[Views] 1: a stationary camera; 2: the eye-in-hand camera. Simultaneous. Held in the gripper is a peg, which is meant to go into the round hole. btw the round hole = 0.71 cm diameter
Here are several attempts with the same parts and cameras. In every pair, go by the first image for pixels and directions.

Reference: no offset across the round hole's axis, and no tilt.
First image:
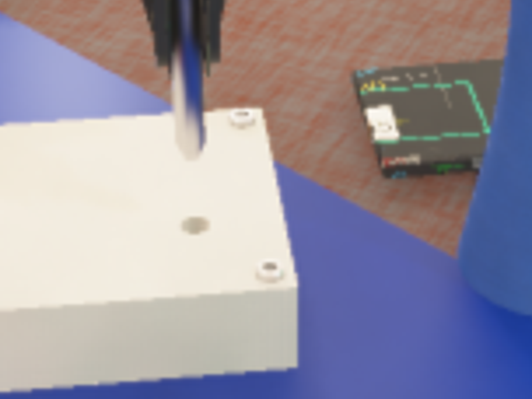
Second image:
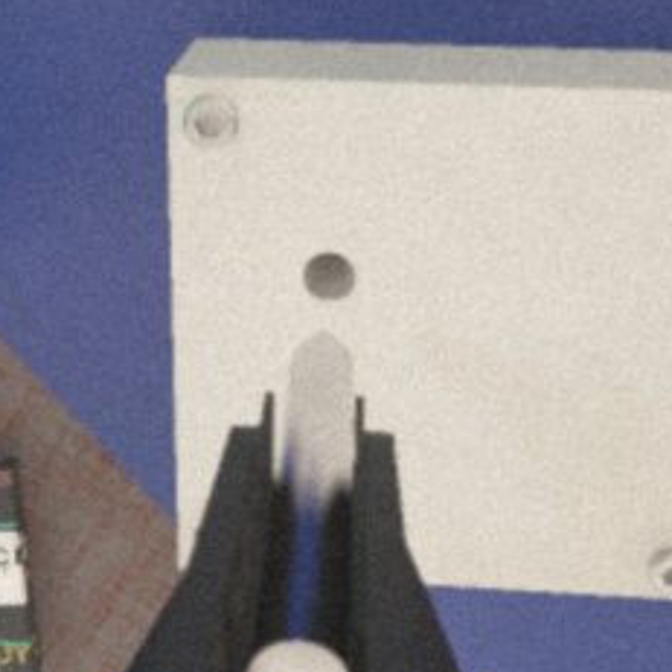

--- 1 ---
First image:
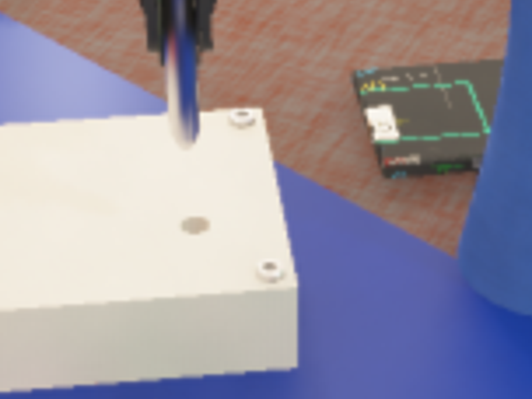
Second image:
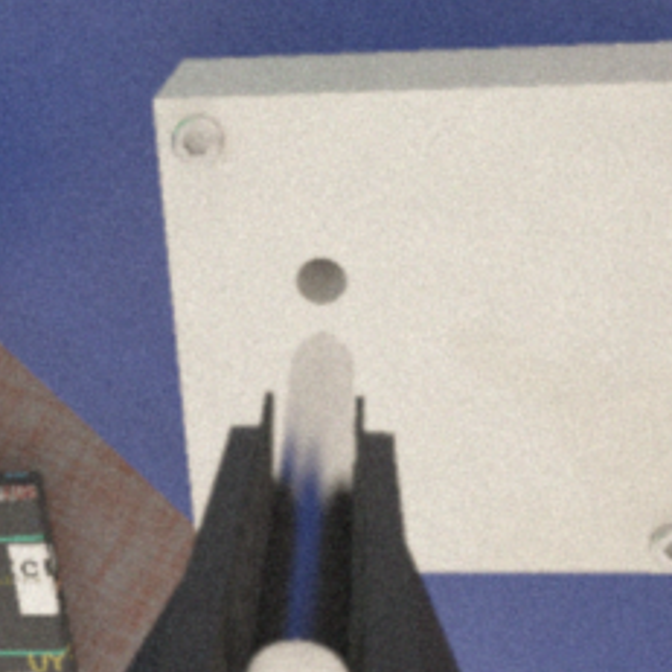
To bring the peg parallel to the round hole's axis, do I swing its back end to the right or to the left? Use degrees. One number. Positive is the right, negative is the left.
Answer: 0
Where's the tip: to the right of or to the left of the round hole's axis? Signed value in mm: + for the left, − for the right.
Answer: 1.1
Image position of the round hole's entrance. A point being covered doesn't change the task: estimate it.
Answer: (195, 225)
